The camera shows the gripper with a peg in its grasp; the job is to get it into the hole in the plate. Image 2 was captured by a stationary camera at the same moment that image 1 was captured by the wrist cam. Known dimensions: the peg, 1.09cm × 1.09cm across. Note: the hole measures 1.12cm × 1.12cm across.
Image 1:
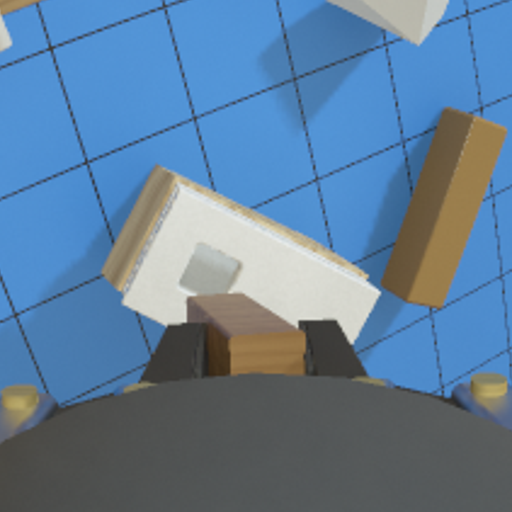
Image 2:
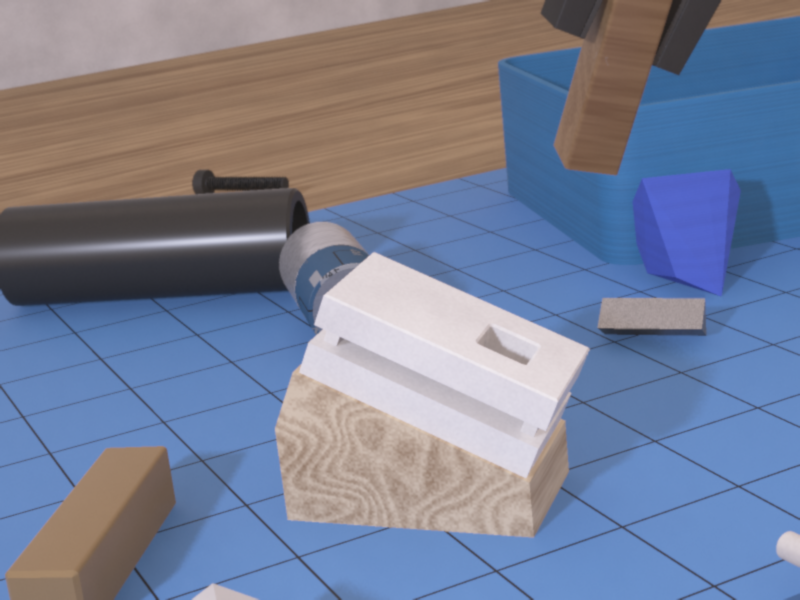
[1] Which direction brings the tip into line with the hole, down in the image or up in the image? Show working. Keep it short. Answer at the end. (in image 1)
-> Tip at [216, 323], hole at [209, 275]
Gap along the axis ≈ 42.6 mm
Pushed straight in, it lands at [203, 281]
Its miss has a component of 5.3 px down in the image
Scale that way ≈ 4.39 px/mm
Offset = 5.3 / 4.39 = 1.2 mm
=> Up

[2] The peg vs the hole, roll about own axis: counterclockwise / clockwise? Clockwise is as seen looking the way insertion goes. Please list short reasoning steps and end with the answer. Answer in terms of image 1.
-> Across its tip, its midline runs from [187, 326] to [246, 321]
Matched to the hole, that would run from [190, 311] to [243, 336]
So it's rolled about 29° counterclockwise
=> Counterclockwise

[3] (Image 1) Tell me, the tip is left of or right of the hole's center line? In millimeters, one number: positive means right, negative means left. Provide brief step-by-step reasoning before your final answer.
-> Tip at [216, 323], hole at [209, 275]
Gap along the axis ≈ 42.6 mm
Pushed straight in, it lands at [203, 281]
Its miss has a component of 6.4 px left
Scale that way ≈ 4.45 px/mm
Offset = 6.4 / 4.45 = 1.4 mm
=> -1.4

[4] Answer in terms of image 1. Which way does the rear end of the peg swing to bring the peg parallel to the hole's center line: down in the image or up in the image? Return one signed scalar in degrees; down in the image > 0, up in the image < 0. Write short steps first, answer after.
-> Tip at [216, 323]
30 mm back along its center line: [251, 355]
If it were straight, that would be at [231, 368]
The difference has a component of 12.0 px up in the image
At about 6.36 px/mm, that's 12.0 / 6.36 = 1.9 mm
Its rear end leans asin(1.9 / 30) = 4° that way, so its tip points down in the image
=> 4

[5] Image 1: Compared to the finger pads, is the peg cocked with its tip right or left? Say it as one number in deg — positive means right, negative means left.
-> -12
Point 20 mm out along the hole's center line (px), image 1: [216, 293]
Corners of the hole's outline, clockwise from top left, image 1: [199, 242], [243, 264], [220, 308], [176, 286]
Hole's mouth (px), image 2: [508, 343]
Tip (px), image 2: [585, 159]
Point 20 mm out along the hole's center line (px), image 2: [541, 260]
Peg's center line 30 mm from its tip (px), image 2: [628, 16]
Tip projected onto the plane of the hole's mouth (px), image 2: [513, 342]

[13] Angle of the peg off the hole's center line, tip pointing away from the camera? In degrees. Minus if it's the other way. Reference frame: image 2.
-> 6

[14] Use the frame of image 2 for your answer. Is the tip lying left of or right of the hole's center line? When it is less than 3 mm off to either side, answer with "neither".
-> neither

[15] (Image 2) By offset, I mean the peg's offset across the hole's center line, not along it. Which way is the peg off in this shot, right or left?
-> It's off to the right.
